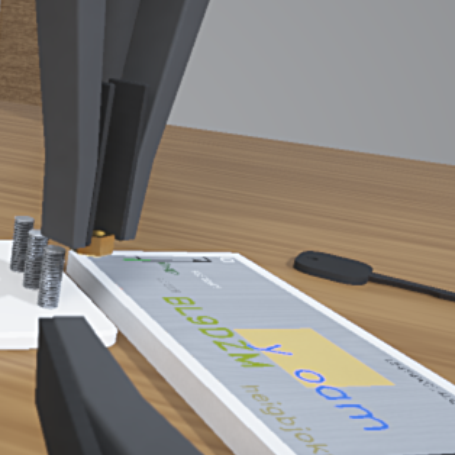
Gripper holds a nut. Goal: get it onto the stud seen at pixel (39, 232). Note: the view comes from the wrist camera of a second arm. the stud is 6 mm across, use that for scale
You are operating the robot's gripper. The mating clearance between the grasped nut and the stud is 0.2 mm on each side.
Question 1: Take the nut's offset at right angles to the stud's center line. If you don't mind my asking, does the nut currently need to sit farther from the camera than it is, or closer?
farther
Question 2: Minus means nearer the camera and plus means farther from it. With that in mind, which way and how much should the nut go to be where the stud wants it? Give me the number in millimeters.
+14.1 mm
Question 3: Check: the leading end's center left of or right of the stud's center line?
Right
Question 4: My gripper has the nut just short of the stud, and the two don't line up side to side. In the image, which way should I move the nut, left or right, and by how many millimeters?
Left, 14.2 mm
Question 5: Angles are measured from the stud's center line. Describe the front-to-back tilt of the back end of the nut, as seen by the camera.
Leaning away from the camera
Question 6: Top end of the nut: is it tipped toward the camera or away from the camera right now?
away
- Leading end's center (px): (90, 252)
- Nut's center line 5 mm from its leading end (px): (92, 233)
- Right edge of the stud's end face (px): (49, 233)
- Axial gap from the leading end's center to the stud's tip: 0.6 mm
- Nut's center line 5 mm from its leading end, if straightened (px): (93, 233)
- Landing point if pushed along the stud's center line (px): (90, 254)
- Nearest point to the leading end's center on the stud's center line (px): (39, 230)
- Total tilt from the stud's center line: 5 degrees
